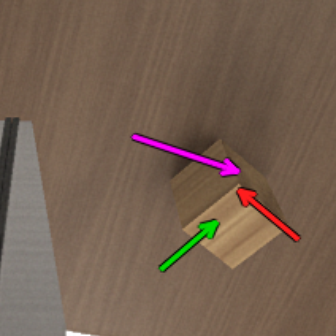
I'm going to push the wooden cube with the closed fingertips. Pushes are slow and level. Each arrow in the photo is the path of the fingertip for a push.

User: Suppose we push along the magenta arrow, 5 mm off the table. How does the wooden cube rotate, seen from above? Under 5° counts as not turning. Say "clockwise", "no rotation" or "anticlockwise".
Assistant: clockwise
